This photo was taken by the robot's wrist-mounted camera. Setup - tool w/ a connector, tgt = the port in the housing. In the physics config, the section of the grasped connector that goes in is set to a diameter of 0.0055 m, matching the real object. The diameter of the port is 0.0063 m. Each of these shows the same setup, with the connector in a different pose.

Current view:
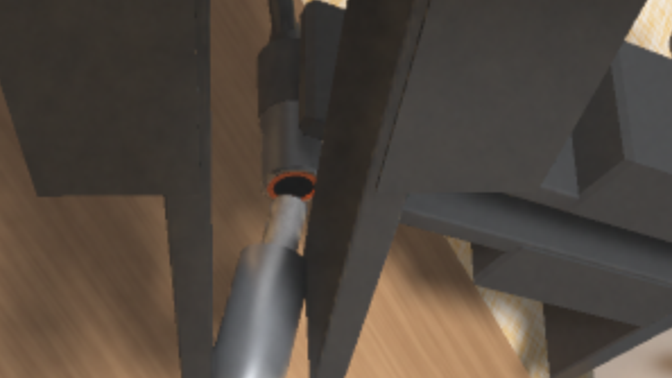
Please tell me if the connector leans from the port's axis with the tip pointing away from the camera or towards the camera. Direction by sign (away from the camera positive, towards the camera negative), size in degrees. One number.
+2
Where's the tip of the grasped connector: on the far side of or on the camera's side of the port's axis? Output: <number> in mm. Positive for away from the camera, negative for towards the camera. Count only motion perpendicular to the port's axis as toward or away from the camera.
-1.5
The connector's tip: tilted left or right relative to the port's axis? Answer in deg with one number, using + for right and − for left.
+14
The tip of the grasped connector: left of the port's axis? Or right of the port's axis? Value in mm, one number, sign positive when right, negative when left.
-0.5
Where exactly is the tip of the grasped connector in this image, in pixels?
[290, 202]

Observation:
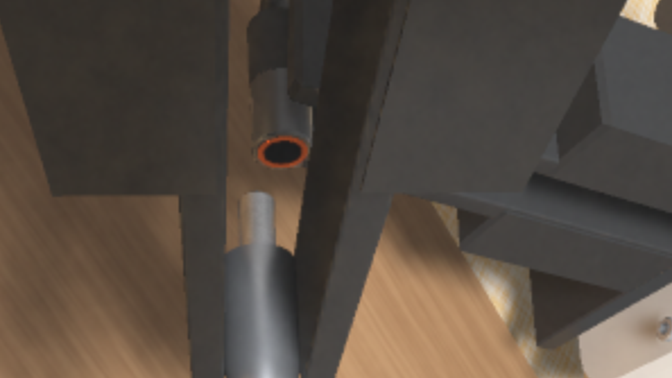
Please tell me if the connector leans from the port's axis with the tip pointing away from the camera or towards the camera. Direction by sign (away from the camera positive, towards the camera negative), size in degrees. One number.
+1
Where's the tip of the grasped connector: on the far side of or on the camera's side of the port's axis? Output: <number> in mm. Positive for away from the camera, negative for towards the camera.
-4.7
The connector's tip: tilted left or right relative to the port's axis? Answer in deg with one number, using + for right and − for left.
0
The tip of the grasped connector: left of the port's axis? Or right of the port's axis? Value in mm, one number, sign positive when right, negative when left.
-4.4
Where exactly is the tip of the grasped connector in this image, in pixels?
[255, 198]

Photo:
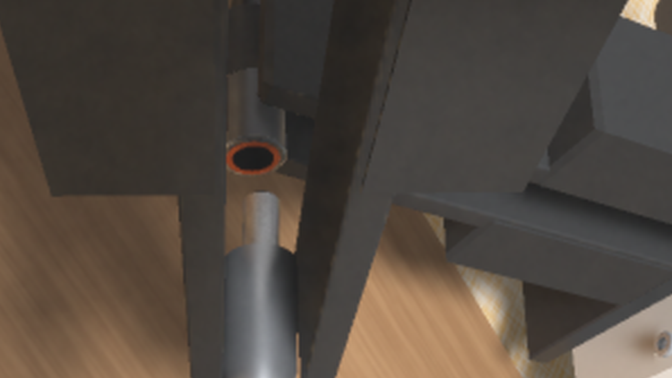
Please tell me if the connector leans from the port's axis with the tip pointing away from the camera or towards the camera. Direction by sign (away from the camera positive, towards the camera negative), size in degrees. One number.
+1
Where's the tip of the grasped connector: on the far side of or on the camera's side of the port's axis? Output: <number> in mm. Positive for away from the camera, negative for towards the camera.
+3.1
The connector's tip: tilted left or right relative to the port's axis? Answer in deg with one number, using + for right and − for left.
+2
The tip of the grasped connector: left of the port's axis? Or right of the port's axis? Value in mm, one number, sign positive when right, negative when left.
+1.1
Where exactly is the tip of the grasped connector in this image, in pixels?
[261, 197]

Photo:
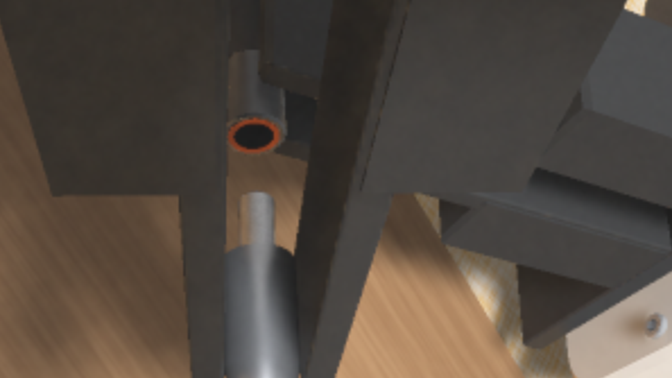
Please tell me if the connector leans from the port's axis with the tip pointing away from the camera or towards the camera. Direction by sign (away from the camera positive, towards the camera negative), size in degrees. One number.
0
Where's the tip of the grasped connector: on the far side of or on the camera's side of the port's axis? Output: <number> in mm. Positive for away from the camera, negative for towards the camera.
0.0
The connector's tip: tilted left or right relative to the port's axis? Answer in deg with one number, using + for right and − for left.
0
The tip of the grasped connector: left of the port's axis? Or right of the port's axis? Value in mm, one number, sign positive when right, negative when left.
0.0
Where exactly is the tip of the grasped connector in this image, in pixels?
[255, 198]

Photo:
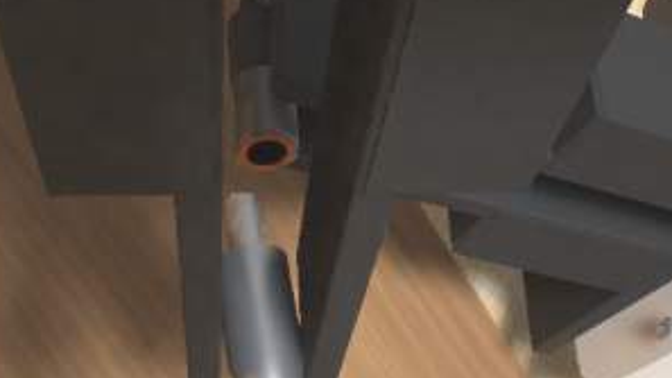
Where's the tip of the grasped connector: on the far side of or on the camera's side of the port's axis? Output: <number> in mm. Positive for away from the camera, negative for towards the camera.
+0.1
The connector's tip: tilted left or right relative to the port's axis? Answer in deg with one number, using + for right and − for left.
-5
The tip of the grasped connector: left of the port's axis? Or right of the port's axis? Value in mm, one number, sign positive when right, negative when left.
-4.4
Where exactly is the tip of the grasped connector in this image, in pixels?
[240, 199]

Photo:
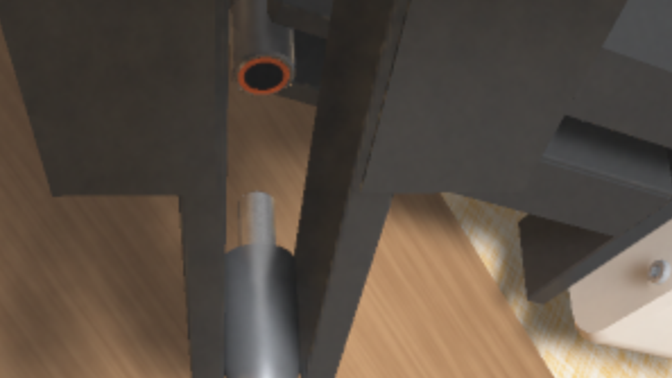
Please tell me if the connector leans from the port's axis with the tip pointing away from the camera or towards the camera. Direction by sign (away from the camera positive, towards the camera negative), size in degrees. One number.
0
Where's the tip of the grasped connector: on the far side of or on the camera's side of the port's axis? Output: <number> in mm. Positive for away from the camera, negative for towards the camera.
+1.4
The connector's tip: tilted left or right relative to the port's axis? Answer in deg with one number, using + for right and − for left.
+1
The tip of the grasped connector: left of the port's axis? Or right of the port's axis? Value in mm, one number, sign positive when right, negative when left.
-2.3
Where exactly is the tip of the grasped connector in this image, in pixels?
[255, 198]

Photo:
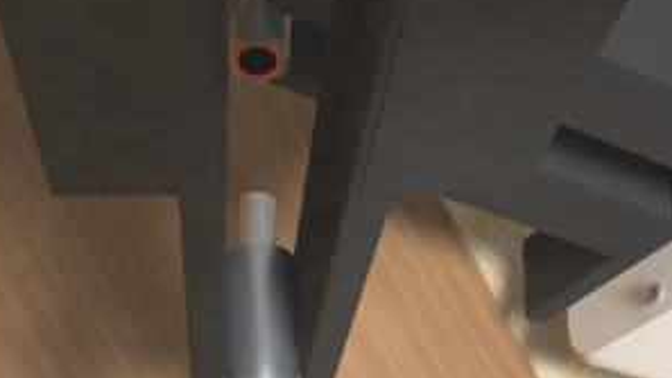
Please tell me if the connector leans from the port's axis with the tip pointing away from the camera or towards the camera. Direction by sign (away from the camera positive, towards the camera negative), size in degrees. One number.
-2
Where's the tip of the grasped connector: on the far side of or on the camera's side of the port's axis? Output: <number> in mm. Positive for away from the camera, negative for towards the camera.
+2.0
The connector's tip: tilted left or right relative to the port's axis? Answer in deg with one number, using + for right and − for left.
-4
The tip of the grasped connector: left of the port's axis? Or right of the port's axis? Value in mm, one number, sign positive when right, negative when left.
+0.7
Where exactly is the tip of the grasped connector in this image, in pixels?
[255, 198]

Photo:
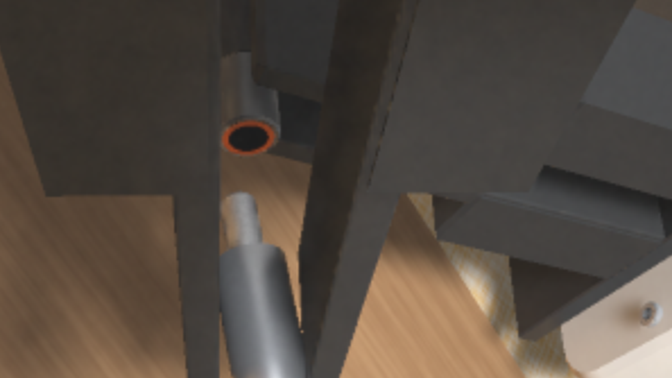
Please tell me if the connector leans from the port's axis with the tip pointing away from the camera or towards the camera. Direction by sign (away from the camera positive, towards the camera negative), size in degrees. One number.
-1
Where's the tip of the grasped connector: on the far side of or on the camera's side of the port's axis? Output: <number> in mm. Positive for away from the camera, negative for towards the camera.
-0.2
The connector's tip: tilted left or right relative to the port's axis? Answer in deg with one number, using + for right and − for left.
-6
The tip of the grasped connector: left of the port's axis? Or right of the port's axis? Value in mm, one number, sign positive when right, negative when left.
-2.4
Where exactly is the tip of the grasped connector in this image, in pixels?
[236, 199]
